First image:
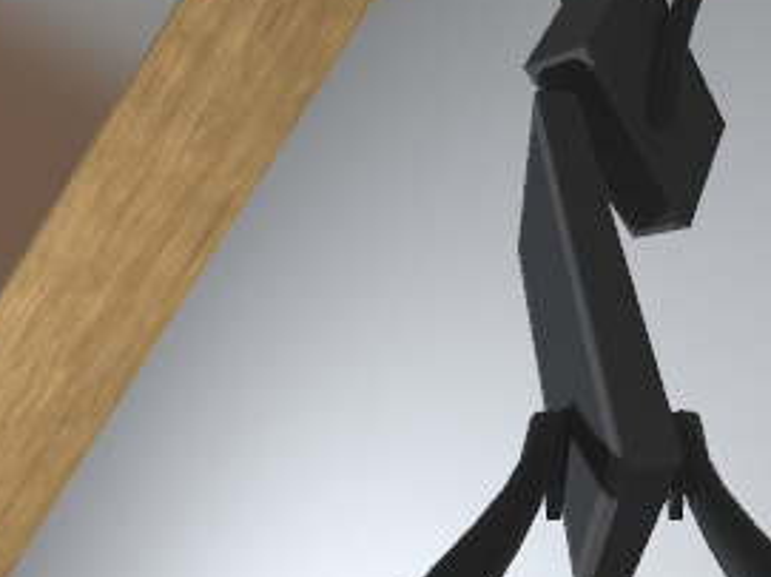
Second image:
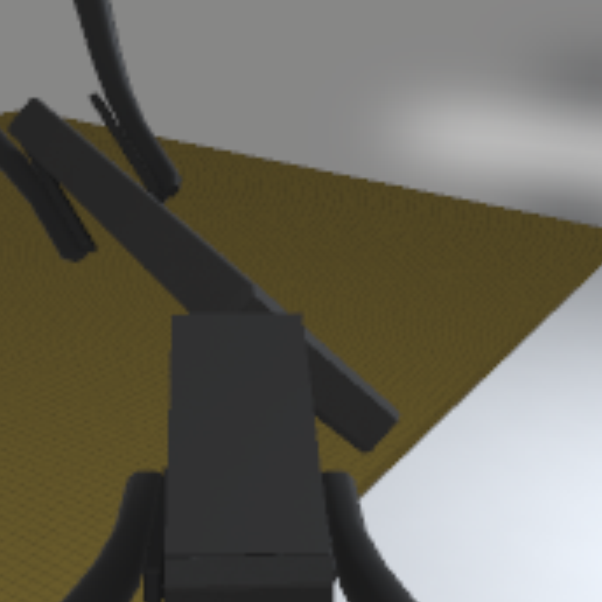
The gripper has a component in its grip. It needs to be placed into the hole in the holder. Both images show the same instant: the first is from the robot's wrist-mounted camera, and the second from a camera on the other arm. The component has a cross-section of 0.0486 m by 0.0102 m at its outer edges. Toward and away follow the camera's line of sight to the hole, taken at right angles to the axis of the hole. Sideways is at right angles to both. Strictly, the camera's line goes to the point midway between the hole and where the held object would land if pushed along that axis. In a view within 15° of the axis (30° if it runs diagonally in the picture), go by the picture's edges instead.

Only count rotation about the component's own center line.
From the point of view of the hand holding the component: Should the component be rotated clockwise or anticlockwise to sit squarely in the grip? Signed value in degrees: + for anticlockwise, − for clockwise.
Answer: 11
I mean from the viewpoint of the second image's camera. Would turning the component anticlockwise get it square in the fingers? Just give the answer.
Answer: No
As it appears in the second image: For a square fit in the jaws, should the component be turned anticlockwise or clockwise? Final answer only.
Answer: Clockwise
